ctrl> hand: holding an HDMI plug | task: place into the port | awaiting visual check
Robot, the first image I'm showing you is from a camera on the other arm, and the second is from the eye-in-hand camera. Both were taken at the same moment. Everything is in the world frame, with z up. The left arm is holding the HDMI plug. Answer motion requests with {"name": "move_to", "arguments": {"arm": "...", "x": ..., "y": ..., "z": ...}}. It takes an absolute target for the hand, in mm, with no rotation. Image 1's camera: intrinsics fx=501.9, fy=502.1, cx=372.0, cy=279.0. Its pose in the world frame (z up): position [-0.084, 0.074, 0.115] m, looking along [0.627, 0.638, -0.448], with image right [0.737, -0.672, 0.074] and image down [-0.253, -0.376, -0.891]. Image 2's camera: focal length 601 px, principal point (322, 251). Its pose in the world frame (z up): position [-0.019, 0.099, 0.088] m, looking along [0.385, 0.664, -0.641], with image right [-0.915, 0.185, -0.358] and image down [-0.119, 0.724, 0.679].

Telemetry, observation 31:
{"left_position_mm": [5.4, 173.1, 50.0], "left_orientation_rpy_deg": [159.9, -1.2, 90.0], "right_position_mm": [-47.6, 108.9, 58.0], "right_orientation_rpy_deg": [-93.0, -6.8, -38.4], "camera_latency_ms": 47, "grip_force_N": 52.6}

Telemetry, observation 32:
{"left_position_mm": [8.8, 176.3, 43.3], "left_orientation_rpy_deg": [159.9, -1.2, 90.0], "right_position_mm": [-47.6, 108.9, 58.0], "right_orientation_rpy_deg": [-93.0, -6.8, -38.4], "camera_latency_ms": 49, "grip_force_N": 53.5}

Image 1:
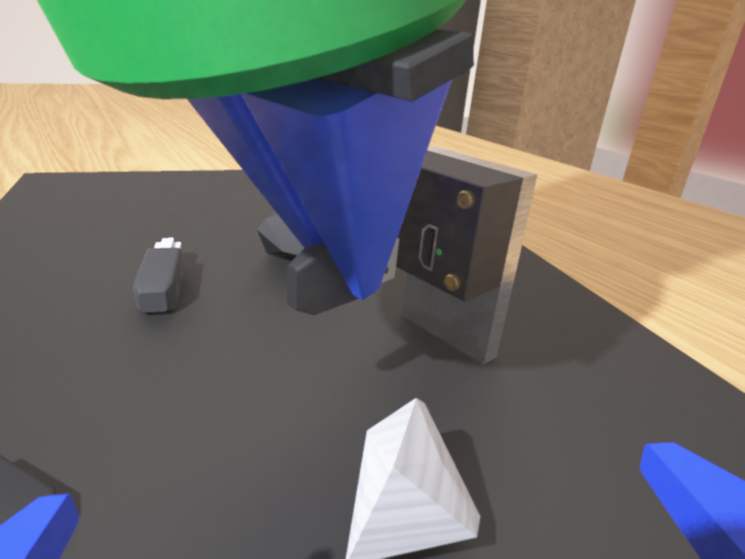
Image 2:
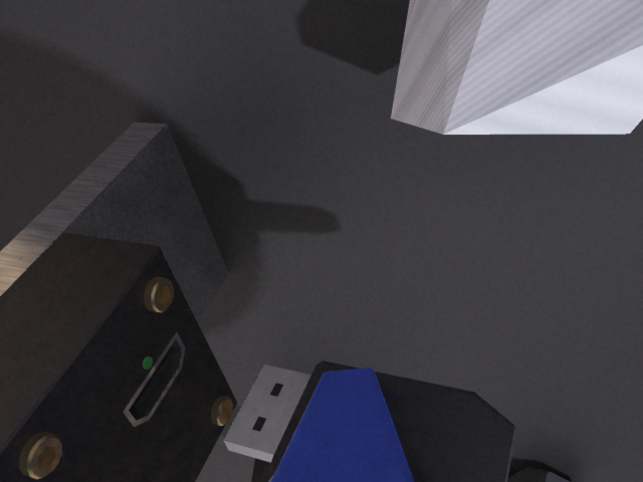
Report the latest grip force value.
53.5 N

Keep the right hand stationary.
{"name": "move_to", "arguments": {"arm": "right", "x": -47.6, "y": 108.9, "z": 58.0}}

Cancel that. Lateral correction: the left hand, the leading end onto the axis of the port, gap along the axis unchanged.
{"name": "move_to", "arguments": {"arm": "left", "x": 8.8, "y": 176.6, "z": 42.4}}
